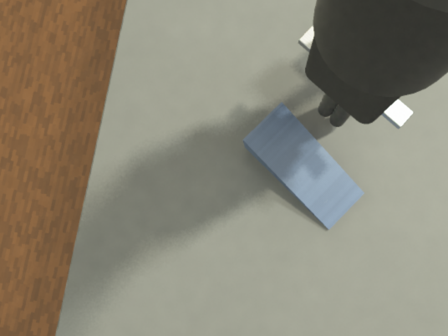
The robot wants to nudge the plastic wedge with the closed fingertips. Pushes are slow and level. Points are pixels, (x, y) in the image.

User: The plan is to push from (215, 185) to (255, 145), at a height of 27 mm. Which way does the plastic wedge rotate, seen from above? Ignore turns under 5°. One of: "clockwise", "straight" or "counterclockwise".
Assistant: clockwise
